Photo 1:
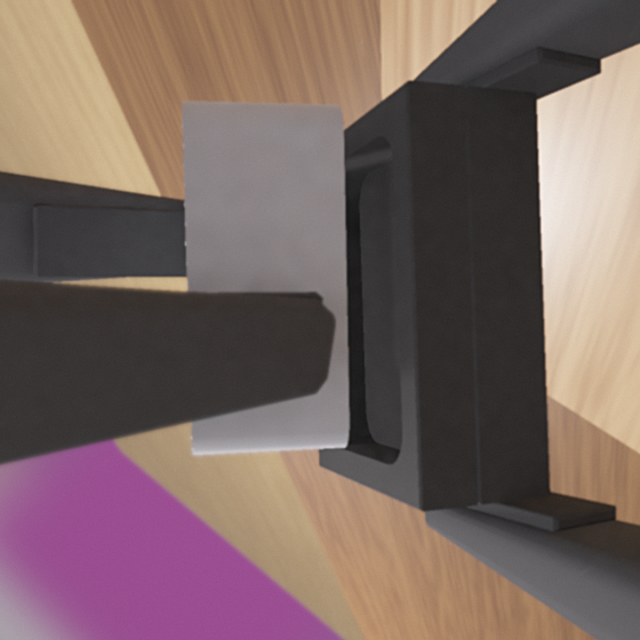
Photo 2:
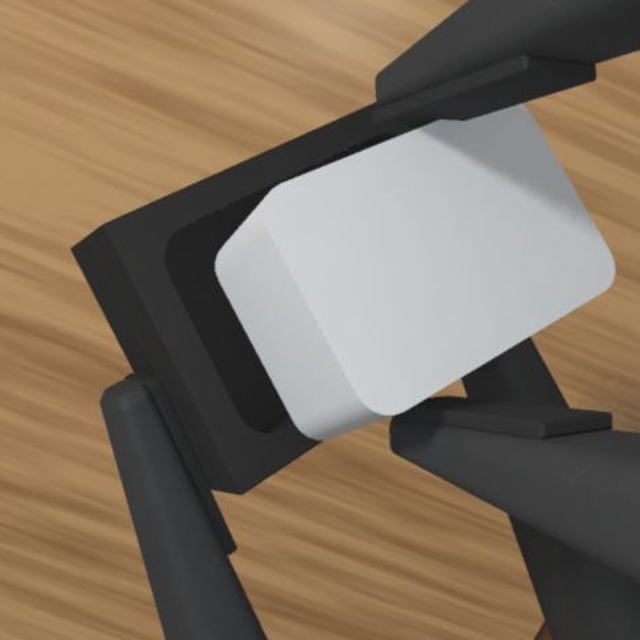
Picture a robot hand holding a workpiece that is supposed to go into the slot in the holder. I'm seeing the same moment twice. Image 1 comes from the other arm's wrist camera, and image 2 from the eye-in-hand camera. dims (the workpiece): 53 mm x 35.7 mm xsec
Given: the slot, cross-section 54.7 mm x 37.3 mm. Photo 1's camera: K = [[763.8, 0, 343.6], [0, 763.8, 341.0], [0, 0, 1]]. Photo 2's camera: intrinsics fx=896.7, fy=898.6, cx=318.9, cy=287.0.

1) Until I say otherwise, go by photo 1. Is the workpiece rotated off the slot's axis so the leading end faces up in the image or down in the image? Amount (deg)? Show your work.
Leading end at (328, 280)
20 mm back along its center line: (210, 282)
If it were straight, that would be at (212, 281)
The difference has a component of 0.9 px down in the image
At about 6.07 px/mm, that's 0.9 / 6.07 = 0.1 mm
Its rear end leans asin(0.1 / 20) = 0° that way
Answer: 0°
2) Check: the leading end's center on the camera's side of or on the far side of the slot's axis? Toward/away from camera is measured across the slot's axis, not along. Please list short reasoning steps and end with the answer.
Photo 1: leading end at (328, 280), slot at (355, 305)
Photo 2: leading end at (383, 287), slot at (332, 274)
Let g be the gap along the axis, d the offset away from photo 1's camera, and s the offset downward in photo 1
s ≈ -4.3 mm
In photo 1 it looks 4.6 mm out along the axis: 0.93 g + 0.37 d + 0.01 s = 4.6
In photo 2 it looks 4.6 mm across the axis (down is positive): -0.99 d + 0.12 s = 4.6
Solving: g = 7.0 mm, d = -5.2 mm
Answer: Camera's side
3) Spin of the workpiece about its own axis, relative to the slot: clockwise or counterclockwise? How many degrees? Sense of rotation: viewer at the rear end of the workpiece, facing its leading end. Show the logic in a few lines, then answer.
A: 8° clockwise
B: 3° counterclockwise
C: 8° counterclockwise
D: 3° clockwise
Across its leading end, its midline runs from (324, 125) to (331, 433)
Matched to the slot, that would run from (323, 127) to (332, 434)
So it's rolled about 3° clockwise
Answer: D
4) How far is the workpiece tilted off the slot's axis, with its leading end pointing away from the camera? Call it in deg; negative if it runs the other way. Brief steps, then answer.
If it were straight, the workpiece would be seen about 71° from end-on
It's seen about 81° from end-on
Its rear end leans 81 - 71 = 10° away from the camera, so its leading end points towards the camera
Answer: -10
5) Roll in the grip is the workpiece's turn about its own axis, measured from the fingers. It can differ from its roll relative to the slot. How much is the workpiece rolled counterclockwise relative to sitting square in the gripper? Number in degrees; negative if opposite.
22
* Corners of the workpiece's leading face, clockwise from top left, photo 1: (343, 96), (349, 453), (316, 418), (311, 146)
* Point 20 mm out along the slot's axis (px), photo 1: (247, 306)
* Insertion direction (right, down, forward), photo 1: [0.94, -0.03, 0.35]
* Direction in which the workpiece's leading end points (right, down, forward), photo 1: [0.98, -0.03, 0.17]
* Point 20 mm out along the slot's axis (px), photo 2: (394, 255)
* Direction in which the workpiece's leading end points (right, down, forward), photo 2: [-0.38, 0.29, 0.88]
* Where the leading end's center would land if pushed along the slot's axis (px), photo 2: (362, 292)
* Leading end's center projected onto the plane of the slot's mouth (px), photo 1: (365, 280)
